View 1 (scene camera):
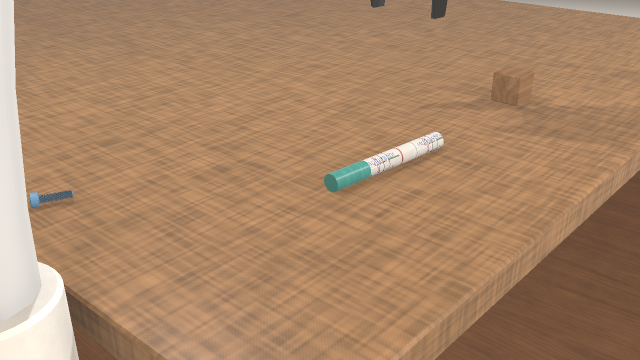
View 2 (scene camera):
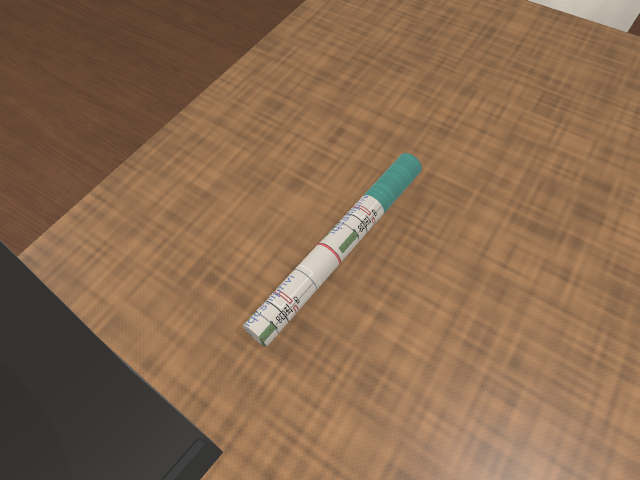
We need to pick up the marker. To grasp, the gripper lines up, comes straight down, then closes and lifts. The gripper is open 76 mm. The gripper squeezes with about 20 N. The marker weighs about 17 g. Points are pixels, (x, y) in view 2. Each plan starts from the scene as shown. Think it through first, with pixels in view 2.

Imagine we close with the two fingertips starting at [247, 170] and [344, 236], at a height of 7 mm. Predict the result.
Way in: a finger hits the marker at [337, 238].
Answer: A finger hits the marker on the way in.

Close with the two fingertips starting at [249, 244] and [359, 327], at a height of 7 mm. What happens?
Way in: clear.
The fingers overlap it by 9 mm from their tips.
Width at the pads: 15 mm
Once gripped, the pads press on it head-on.
Weight: about 17 g
Center of mass: [341, 240], 34 mm horizontally from the middle of where it's gripped
The pads can hold that.
Answer: It's held firmly, and lifts cleanly.

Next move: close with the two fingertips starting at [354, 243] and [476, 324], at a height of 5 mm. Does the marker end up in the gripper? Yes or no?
Way in: a finger hits the marker at [357, 221].
Answer: No

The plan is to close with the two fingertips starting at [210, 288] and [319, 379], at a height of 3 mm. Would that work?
Way in: clear.
The fingers overlap it by 13 mm from their tips.
Width at the pads: 15 mm
Once gripped, the pads press on it head-on.
Weight: about 17 g
Center of mass: [341, 240], 66 mm horizontally from the middle of where it's gripped
The pads can hold that.
Answer: Yes

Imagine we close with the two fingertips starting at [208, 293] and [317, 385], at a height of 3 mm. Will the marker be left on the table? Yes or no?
Way in: clear.
The fingers overlap it by 13 mm from their tips.
Width at the pads: 15 mm
Once gripped, the pads press on it head-on.
Weight: about 17 g
Center of mass: [341, 240], 67 mm horizontally from the middle of where it's gripped
The pads can hold that.
Answer: No

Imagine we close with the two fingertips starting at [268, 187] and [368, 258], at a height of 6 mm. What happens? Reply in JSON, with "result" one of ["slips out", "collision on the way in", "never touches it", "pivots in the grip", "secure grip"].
Way in: clear.
The fingers overlap it by 10 mm from their tips.
Width at the pads: 15 mm
Once gripped, the pads press on it head-on.
Weight: about 17 g
Center of mass: [341, 240], 2 mm horizontally from the middle of where it's gripped
The pads can hold that.
Answer: {"result": "secure grip"}

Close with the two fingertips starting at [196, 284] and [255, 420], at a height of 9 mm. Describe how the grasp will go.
Way in: clear.
Between the pads: nothing. They close 4 mm to the side of it.
Answer: The fingers miss it, and close on air.

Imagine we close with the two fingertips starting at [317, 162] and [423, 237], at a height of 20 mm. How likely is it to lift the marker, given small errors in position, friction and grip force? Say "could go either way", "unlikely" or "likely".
Way in: clear.
Between the pads: nothing. They close 4 mm short of it.
Answer: unlikely
